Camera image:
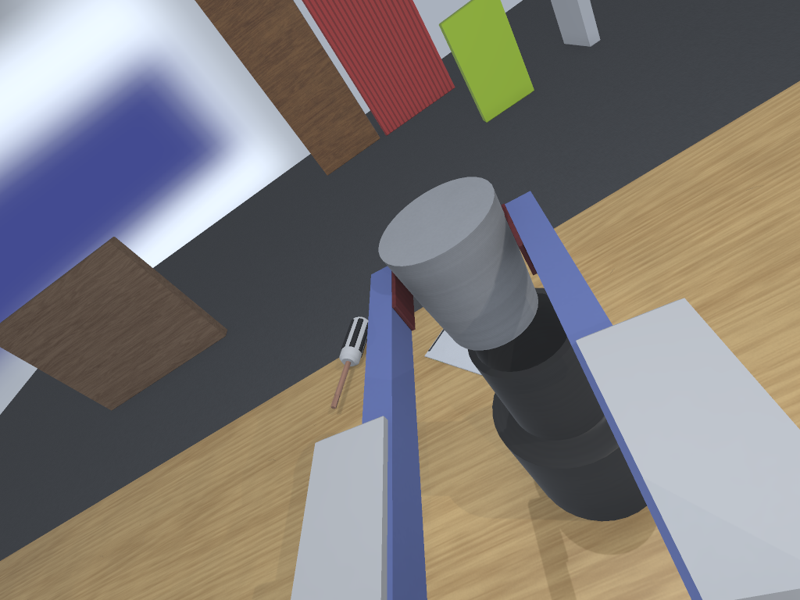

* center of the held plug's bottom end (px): (491,312)
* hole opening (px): (519,330)
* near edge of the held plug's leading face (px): (509,342)
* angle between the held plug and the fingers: 89°
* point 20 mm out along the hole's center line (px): (496,291)
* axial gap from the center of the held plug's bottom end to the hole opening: 14.3 mm
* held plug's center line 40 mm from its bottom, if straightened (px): (433,219)
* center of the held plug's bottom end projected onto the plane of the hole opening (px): (508,338)
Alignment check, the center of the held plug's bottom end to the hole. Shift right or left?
right
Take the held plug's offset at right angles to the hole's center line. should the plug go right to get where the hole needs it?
yes
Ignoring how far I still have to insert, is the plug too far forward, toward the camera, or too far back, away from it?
It's too far forward.
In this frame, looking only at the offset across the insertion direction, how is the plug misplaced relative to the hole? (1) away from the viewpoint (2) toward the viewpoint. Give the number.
2
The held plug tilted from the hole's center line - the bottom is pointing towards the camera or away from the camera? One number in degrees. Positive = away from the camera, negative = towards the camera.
1
